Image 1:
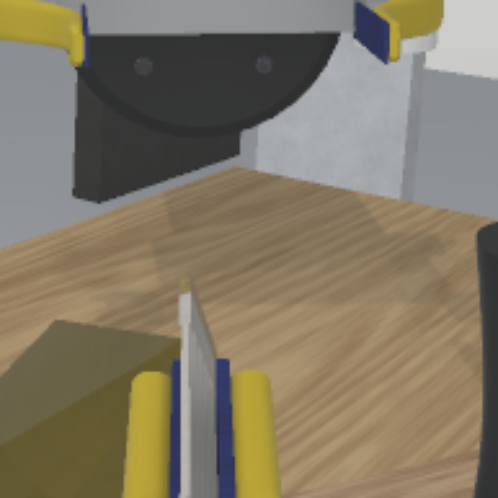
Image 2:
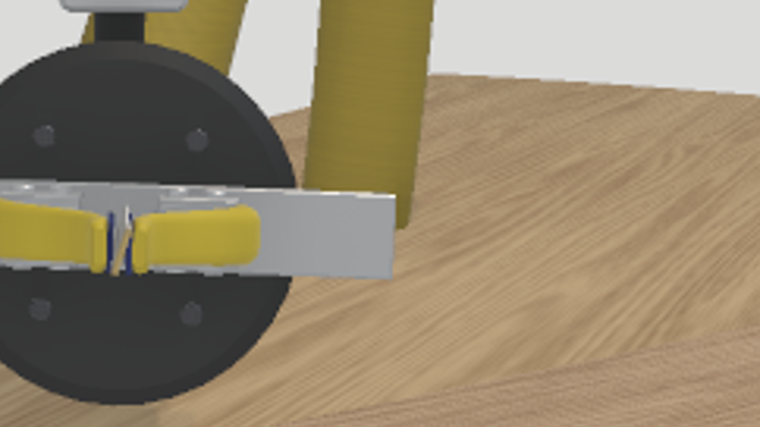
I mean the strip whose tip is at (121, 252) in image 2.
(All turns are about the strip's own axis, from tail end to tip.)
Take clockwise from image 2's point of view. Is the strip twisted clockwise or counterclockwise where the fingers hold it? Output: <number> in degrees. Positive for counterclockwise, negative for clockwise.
-16
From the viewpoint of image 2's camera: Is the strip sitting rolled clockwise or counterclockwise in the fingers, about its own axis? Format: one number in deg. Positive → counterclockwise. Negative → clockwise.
-16
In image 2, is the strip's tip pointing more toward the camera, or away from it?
Toward
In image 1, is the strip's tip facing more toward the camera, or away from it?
Away
